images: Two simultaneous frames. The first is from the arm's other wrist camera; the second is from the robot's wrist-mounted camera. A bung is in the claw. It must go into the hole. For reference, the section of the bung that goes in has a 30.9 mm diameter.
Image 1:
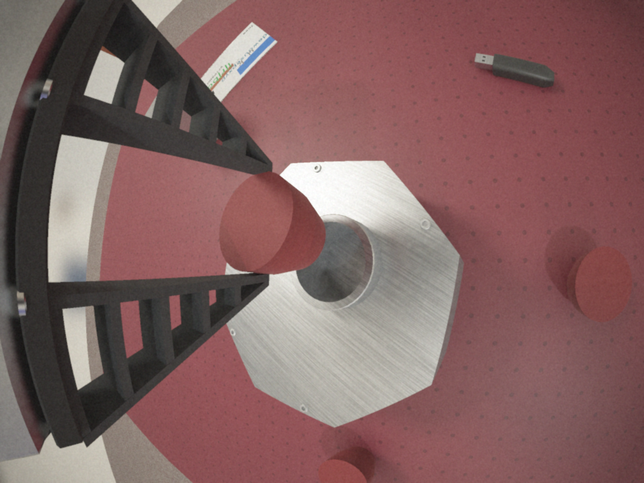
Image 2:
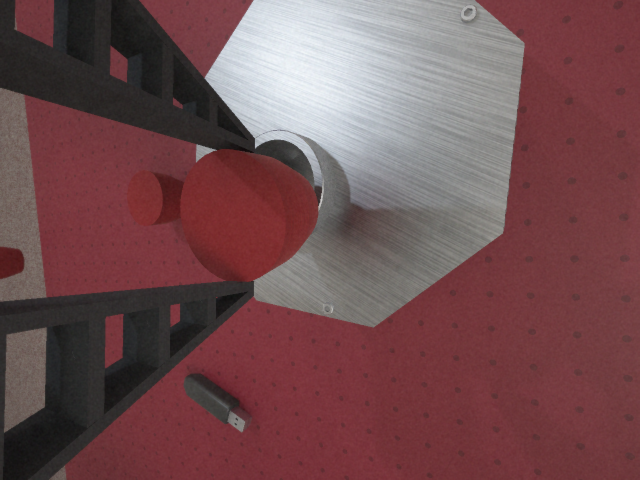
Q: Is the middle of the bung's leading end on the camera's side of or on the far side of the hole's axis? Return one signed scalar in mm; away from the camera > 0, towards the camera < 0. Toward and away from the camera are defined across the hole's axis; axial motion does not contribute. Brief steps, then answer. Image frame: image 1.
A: Image 1: leading end at x=298, y=238, hole at x=327, y=261
Image 2: leading end at x=283, y=208, hole at x=274, y=186
Let g be the gap along the axis, d the offset away from image 1's camera, and s the offset downward in image 1
s ≈ -6.5 mm
In image 1 it looks 12.0 mm out along the axis: 0.5 g + 0.86 d + 0.05 s = 12.0
In image 2 it looks -3.4 mm out along the axis: 0.59 g - 0.81 d + 0.03 s = -3.4
Solving: g = 7.9 mm, d = 9.7 mm
Final answer: 9.7
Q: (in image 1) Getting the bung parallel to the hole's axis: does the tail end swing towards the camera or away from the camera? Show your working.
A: If it were straight, the bung would be seen about 37° from end-on
It's seen about 40° from end-on
Its tail end leans 40 - 37 = 3° away from the camera, so its leading end points towards the camera
Final answer: towards
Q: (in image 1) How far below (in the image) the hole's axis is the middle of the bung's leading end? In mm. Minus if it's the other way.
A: -6.5
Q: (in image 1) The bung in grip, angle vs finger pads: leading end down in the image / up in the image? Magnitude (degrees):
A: 12° down
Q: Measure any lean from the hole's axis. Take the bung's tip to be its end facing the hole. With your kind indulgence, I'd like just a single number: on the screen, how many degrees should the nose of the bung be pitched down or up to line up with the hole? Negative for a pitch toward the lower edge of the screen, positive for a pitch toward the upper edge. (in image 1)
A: +6°
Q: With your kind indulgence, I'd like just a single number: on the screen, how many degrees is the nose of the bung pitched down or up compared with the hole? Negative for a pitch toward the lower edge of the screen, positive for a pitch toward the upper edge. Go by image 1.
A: -6°
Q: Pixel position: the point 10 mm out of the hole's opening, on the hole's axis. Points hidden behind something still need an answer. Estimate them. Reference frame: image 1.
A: x=313, y=259
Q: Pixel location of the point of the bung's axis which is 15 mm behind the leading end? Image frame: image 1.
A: x=272, y=228
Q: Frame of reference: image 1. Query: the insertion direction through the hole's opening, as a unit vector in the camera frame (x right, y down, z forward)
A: [0.51, 0.13, 0.85]
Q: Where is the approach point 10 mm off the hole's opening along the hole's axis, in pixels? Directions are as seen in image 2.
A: x=255, y=184
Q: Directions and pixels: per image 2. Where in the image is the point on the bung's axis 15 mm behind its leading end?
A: x=254, y=213
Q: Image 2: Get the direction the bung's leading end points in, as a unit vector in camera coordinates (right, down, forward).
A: [0.45, -0.18, 0.88]
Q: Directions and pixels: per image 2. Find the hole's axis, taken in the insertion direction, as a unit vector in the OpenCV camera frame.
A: [0.48, -0.08, 0.88]
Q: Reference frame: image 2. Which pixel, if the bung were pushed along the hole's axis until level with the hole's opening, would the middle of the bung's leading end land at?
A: x=297, y=208
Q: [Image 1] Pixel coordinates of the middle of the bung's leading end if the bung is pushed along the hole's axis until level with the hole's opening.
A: x=310, y=241
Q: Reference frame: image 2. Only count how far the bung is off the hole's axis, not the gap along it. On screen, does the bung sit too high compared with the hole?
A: No
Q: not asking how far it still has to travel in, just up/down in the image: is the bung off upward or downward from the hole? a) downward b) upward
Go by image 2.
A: a
